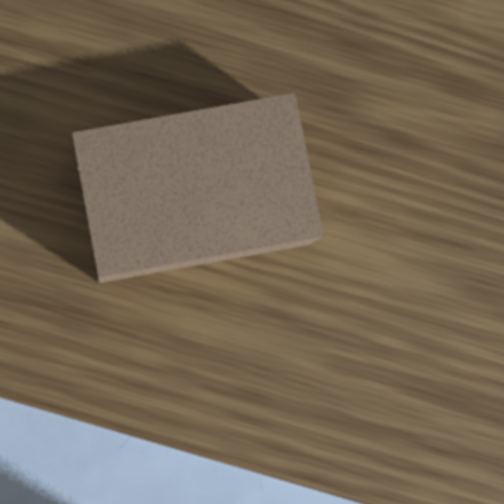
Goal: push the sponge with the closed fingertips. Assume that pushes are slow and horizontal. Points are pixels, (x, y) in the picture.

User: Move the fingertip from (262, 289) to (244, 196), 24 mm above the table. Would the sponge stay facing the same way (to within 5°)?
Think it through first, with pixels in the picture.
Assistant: In the picture, it goes mostly up.
The center of mass is at (194, 190). Projected to the push's height, it's at (196, 186).
The push's line passes right of the center of mass.
Pushing up, right of the center of mass, turns it counterclockwise.
Answer: No
